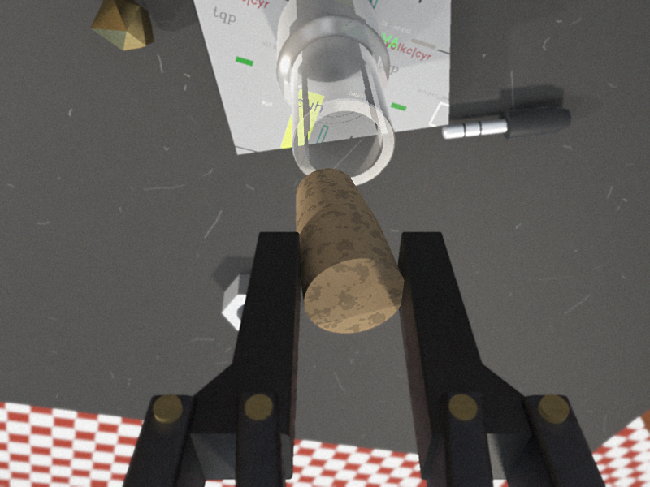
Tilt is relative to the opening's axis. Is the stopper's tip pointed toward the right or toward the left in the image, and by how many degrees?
Toward the left, 6°

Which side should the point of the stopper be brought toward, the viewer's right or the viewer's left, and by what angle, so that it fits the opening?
The viewer's right, 6°

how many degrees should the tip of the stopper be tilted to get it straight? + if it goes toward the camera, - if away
+2°

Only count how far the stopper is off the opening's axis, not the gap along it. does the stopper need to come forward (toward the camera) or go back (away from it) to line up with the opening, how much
forward, 8.5 mm

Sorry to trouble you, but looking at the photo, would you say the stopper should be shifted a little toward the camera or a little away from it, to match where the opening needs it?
toward

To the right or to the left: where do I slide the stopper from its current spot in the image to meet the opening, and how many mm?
To the right, 6.6 mm
